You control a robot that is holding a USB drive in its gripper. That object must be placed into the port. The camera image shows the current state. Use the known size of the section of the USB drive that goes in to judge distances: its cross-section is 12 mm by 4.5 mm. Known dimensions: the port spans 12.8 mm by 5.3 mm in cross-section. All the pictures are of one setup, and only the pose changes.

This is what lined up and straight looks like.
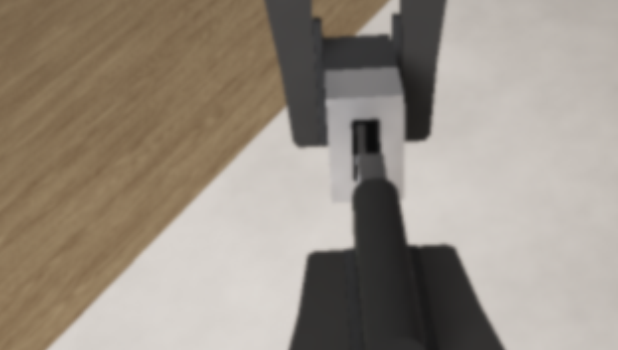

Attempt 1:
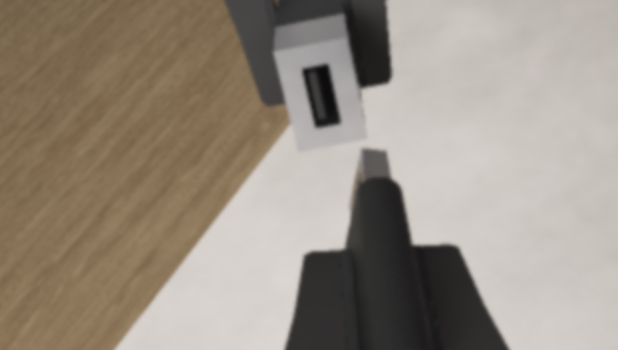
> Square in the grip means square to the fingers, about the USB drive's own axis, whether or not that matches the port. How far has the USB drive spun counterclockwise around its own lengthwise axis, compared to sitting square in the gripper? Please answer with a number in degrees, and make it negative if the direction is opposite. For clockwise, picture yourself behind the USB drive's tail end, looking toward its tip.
-12
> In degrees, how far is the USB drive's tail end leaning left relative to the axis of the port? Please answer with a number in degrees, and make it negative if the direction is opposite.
-1
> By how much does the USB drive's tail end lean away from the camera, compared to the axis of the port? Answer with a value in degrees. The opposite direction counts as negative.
3
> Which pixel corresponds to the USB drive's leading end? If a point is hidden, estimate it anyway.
[367, 178]
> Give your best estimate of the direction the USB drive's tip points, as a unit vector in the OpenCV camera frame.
[-0.04, -0.53, 0.85]

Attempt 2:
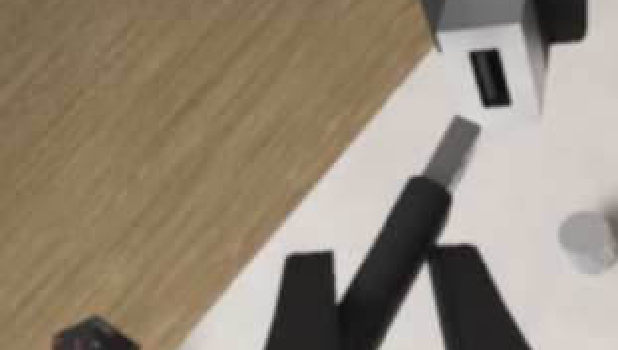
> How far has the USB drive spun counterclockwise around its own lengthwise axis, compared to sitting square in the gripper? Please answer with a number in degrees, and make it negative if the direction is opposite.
1
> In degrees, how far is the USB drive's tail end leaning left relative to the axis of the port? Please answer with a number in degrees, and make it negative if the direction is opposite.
16
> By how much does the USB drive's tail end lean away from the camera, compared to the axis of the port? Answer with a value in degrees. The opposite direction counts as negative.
22
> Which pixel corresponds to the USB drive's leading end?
[465, 135]
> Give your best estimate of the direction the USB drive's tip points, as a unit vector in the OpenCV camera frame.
[0.49, -0.82, 0.31]

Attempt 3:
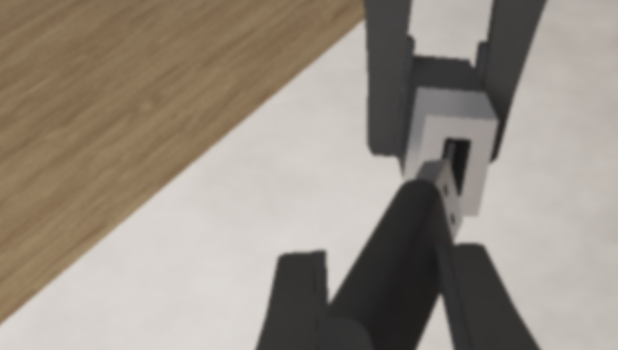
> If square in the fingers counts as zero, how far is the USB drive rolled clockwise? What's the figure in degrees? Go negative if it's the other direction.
-13
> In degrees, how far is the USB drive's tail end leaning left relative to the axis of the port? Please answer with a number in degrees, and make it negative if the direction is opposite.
19
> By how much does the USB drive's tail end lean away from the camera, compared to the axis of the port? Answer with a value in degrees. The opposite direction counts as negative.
-10
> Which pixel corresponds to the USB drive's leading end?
[443, 191]
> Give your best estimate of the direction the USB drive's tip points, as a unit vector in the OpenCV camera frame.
[0.32, -0.42, 0.85]
